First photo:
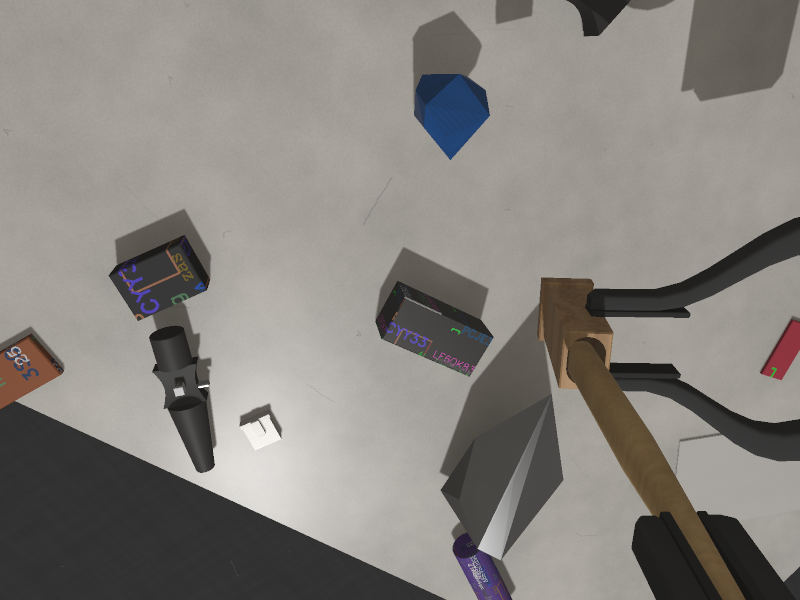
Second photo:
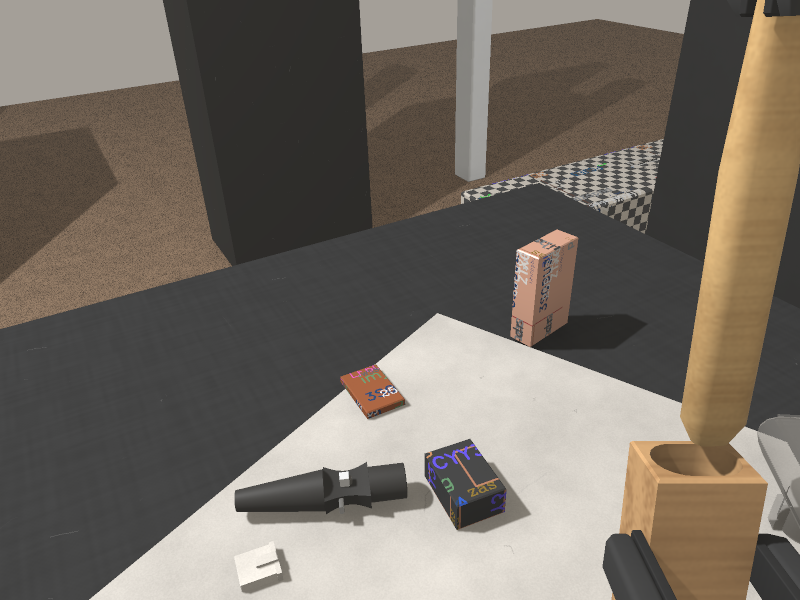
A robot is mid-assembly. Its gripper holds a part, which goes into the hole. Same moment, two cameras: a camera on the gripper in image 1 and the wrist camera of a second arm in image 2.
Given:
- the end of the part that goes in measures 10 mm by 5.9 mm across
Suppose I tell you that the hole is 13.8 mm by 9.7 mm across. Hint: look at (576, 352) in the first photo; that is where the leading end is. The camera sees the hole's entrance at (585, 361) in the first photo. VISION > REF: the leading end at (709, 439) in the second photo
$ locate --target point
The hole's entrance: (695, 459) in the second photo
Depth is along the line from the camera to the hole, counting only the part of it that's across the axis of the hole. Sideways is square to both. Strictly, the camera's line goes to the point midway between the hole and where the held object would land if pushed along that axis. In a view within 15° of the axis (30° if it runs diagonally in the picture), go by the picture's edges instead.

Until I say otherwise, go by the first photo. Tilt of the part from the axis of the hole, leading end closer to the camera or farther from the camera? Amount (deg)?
4.8° closer

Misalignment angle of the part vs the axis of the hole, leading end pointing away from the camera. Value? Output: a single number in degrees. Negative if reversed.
-4.8

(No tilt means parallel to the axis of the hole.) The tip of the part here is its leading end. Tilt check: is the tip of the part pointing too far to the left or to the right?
left

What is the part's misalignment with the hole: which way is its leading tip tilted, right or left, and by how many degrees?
Left, 4.9 degrees

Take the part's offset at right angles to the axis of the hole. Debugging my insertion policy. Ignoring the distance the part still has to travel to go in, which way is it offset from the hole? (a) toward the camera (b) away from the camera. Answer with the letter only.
a

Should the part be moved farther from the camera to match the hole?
Yes
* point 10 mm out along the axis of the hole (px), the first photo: (593, 378)
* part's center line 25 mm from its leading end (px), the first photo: (607, 402)
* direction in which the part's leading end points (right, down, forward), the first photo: [-0.01, -0.37, 0.93]
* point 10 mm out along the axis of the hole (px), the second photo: (704, 401)
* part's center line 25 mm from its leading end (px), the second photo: (734, 298)
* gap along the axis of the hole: 0.18 cm
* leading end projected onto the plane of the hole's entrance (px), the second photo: (707, 449)
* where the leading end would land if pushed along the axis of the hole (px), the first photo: (575, 349)

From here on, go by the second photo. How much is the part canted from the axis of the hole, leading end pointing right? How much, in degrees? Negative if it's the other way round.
-1.0

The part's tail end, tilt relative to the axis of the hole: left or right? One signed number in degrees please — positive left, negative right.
-1.0

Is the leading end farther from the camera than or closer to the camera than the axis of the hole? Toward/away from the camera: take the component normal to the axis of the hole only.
farther

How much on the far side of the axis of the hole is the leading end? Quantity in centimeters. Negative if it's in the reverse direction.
0.42
